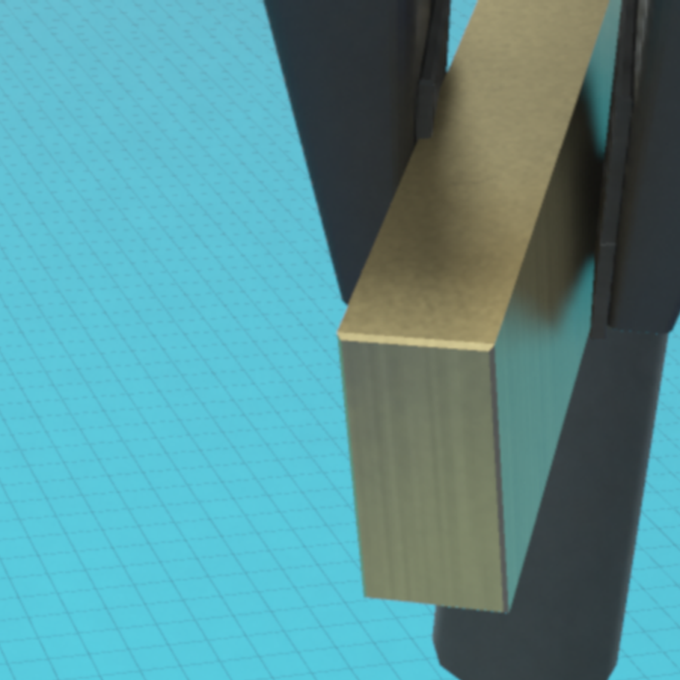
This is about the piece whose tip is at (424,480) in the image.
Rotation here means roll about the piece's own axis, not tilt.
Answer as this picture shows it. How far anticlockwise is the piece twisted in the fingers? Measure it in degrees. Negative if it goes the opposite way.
6
